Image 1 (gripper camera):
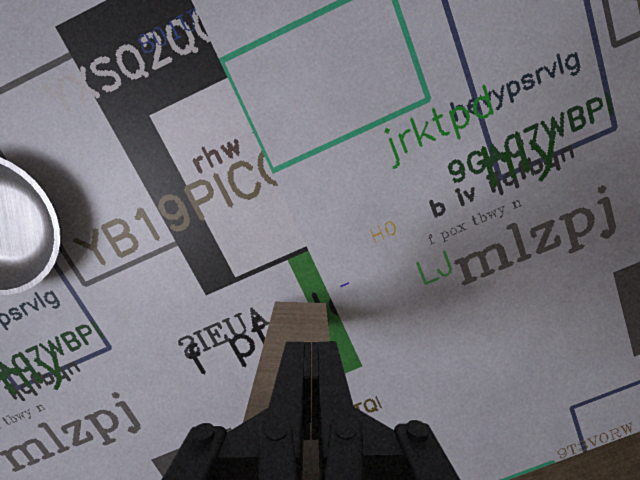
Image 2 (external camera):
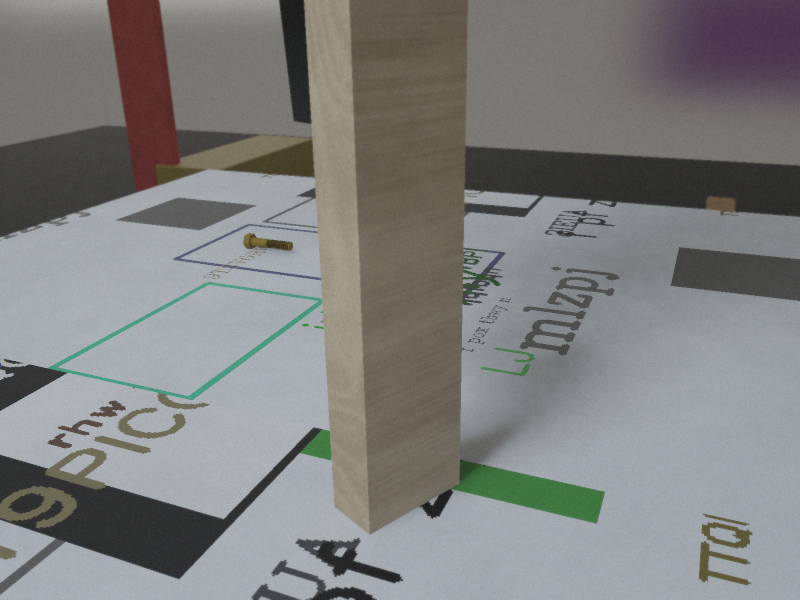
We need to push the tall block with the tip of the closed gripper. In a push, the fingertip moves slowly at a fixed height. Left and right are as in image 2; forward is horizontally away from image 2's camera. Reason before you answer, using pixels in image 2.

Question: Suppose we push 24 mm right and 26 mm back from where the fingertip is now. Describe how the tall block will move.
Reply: Center of mass: (393, 278)
Path: (343, 121) to (442, 136)
The push is 98 mm up, and the edge of the base is 8 mm past the center of mass.
Tipping takes table friction over about 0.1, and most tables have more.
Answer: It starts to tip over.
